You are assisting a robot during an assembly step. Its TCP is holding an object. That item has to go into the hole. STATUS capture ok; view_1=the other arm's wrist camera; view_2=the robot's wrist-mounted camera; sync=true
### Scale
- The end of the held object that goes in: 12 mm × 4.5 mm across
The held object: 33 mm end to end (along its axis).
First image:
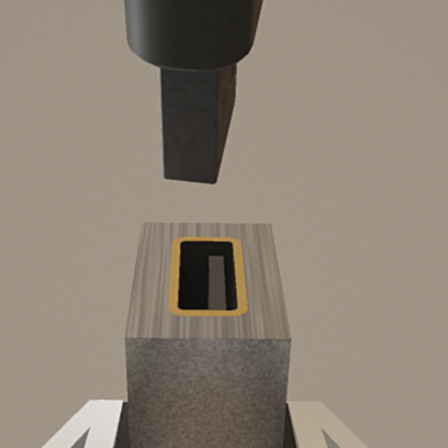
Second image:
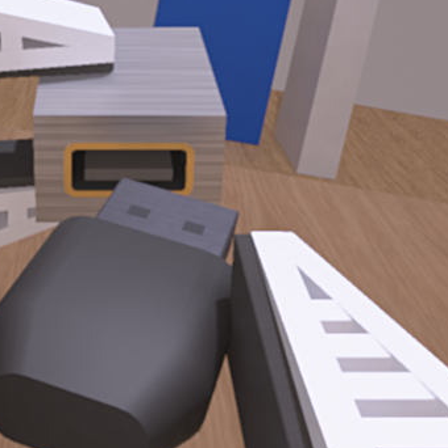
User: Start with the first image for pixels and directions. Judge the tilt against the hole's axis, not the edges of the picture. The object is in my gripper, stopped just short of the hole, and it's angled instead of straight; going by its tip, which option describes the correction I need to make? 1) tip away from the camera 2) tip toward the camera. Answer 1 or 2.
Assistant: 2
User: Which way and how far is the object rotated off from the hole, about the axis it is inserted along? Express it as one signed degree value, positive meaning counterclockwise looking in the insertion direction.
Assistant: -9°
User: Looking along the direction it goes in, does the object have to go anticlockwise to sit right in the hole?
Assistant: Yes
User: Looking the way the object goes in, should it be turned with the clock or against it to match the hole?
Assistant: Against it
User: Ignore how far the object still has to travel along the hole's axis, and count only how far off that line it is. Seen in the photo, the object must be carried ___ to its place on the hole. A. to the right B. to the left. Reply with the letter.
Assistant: A
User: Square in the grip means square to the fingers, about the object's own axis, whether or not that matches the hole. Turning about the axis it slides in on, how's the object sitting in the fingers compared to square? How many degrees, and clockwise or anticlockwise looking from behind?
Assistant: 9 degrees clockwise
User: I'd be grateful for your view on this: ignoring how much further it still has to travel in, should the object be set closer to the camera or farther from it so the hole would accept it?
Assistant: closer
